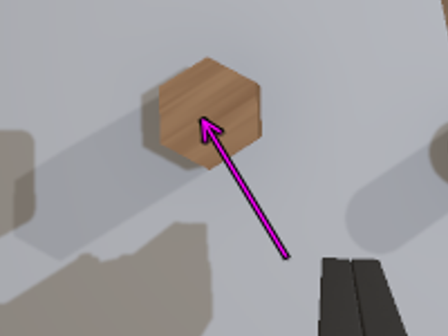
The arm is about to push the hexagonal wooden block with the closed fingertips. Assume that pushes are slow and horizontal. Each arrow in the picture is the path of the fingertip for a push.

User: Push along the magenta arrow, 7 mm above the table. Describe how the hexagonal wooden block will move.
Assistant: It slides, and turns clockwise by about 35° (seen from above).
